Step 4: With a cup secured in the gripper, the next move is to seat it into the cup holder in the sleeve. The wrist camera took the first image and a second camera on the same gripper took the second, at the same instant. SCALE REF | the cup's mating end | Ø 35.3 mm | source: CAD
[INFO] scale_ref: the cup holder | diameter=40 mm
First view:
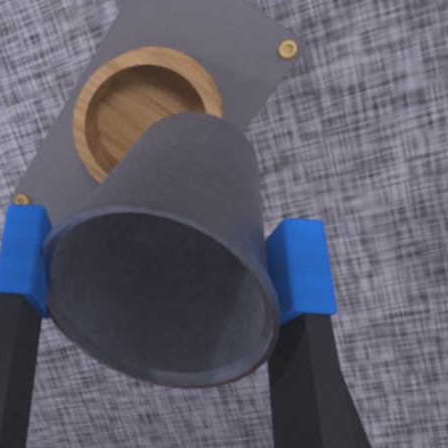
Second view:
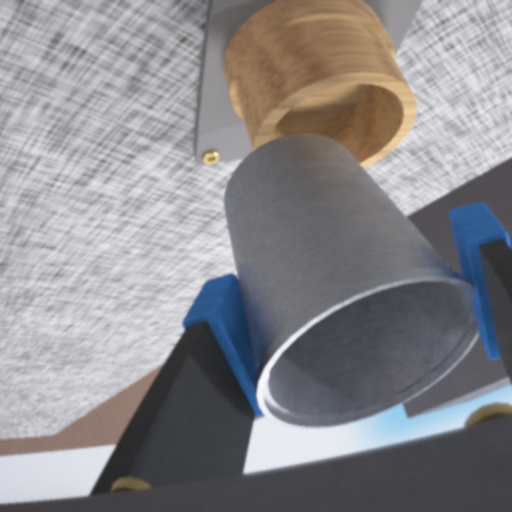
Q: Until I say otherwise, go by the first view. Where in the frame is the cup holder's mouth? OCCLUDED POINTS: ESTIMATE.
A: [144, 128]
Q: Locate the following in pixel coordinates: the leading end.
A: [193, 169]
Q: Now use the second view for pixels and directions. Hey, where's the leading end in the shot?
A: [292, 193]
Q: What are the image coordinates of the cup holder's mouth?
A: [337, 133]
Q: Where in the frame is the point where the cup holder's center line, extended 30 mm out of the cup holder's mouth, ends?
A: [373, 223]
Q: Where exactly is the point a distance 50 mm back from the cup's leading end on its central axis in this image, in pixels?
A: [370, 349]
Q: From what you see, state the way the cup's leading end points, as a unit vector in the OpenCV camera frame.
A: [-0.38, -0.74, 0.55]
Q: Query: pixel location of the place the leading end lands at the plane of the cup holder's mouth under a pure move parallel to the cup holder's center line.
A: [274, 141]
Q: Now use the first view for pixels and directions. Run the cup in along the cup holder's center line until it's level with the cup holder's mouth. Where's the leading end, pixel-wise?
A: [192, 157]
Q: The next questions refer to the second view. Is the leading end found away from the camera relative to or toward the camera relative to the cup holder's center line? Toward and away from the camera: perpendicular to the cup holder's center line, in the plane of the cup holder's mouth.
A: Toward
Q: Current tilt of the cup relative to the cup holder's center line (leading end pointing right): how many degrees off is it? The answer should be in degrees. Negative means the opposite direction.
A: -6
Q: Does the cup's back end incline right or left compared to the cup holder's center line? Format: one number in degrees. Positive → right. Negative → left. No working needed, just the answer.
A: 6
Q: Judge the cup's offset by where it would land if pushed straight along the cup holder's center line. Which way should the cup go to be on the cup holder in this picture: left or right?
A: right
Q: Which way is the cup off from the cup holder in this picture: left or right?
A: left
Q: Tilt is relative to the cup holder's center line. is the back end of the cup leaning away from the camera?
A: no
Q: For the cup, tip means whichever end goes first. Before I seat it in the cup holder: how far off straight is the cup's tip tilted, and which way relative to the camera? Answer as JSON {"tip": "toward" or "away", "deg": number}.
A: {"tip": "away", "deg": 18}
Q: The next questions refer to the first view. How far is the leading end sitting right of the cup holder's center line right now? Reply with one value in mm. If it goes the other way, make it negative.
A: 15.8
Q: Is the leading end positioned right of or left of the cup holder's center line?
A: Right
